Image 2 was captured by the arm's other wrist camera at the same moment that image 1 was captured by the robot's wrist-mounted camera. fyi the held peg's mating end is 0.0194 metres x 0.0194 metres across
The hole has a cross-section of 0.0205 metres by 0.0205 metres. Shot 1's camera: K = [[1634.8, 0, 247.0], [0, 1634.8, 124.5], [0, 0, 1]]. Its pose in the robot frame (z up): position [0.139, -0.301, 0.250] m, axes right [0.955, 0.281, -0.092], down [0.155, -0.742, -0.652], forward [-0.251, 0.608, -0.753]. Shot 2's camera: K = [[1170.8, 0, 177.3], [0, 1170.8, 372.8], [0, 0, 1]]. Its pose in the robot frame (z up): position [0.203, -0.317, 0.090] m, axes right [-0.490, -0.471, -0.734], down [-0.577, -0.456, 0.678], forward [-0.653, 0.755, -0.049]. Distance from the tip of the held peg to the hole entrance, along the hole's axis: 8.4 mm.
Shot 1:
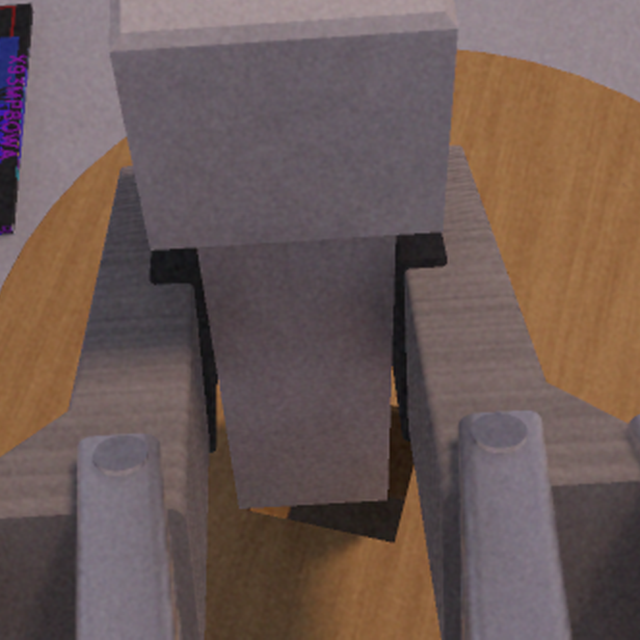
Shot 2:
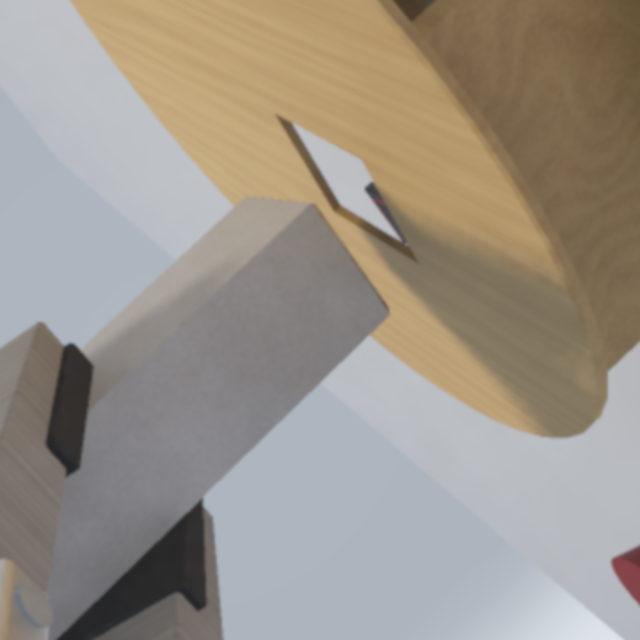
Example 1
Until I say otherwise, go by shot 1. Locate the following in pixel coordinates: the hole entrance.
(338, 460)
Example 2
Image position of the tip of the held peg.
(309, 438)
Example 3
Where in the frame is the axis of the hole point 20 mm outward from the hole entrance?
(331, 383)
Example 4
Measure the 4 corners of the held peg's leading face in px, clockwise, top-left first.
(240, 381), (370, 373), (381, 497), (245, 505)
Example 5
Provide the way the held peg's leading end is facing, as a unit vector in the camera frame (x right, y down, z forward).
[0.06, 0.57, 0.82]
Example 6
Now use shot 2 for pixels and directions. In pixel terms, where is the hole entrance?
(346, 188)
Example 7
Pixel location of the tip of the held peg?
(319, 249)
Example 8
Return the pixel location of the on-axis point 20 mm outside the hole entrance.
(239, 286)
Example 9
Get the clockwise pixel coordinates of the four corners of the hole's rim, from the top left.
(274, 112), (361, 160), (419, 264), (333, 211)
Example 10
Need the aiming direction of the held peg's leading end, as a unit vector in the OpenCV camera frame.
[0.72, -0.68, 0.15]
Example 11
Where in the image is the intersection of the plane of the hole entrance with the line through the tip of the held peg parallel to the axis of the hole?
(364, 208)
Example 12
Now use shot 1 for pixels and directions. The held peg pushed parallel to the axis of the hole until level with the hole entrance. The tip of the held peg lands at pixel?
(312, 468)
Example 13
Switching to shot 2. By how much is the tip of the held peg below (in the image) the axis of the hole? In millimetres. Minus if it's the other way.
4
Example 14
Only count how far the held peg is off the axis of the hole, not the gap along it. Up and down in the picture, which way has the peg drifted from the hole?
Down
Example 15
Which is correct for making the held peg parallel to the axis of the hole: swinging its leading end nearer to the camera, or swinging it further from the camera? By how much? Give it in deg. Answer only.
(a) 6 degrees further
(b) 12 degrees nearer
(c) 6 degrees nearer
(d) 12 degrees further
c
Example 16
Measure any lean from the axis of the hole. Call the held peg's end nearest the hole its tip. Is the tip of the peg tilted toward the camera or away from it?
away
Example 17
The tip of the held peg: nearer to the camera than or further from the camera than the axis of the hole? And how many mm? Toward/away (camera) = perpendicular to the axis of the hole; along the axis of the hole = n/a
0 mm
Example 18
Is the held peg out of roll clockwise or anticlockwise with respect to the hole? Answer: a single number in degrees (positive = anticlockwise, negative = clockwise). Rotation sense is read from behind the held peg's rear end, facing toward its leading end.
18
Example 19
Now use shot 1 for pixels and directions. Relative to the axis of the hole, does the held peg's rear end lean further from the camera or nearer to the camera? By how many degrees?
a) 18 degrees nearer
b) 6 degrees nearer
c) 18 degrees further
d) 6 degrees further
b
